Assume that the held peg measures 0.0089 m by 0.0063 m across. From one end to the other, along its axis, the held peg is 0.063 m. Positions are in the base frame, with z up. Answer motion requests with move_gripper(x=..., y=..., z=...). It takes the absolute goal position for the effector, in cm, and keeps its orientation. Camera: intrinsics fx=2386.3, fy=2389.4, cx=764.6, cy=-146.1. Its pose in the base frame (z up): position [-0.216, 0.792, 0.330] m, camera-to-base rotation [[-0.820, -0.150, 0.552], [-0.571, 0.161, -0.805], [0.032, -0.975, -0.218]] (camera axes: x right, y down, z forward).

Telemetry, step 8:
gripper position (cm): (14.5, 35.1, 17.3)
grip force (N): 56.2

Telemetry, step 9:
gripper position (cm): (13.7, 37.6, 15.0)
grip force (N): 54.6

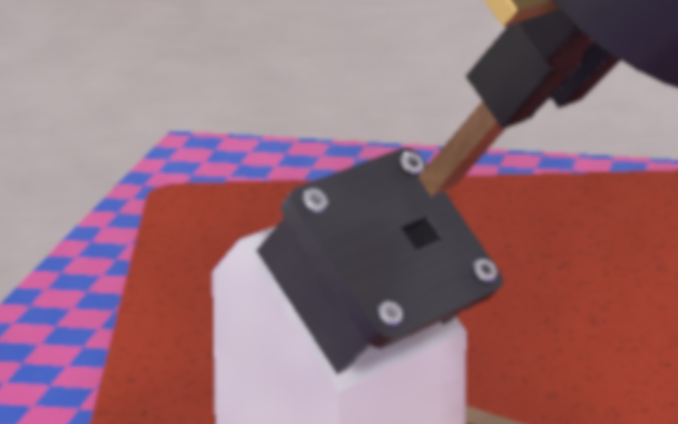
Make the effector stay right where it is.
move_gripper(x=13.7, y=37.6, z=15.0)
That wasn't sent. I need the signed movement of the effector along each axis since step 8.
(-0.8, 2.5, -2.3)
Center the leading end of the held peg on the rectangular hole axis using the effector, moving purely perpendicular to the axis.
move_gripper(x=13.3, y=37.5, z=14.6)
